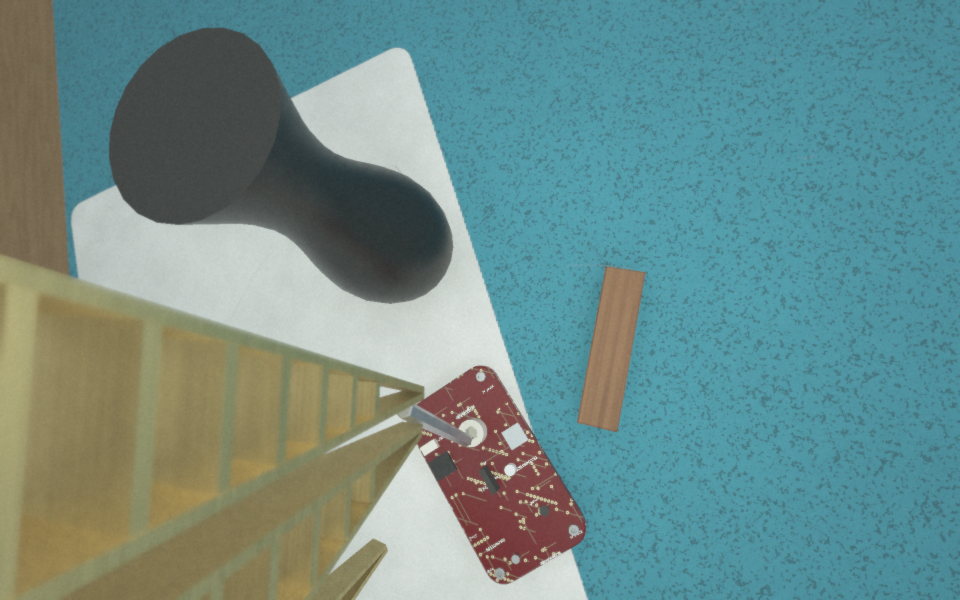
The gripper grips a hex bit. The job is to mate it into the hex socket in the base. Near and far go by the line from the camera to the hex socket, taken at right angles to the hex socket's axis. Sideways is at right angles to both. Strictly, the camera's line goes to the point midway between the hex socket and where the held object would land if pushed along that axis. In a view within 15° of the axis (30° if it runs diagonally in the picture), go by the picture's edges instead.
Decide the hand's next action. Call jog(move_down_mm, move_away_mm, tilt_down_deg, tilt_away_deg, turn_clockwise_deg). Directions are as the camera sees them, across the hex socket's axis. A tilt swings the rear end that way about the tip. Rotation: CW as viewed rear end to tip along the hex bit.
jog(-1.6, 1.3, 11, 10, -13)
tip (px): (466, 440)
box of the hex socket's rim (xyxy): [465, 427, 476, 439]
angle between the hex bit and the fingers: 20.3°
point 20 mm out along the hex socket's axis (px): (456, 441)
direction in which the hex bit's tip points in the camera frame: [0.18, 0.38, 0.91]
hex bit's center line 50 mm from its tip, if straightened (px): (417, 469)
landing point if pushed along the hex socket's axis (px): (475, 435)
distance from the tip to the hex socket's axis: 2 mm
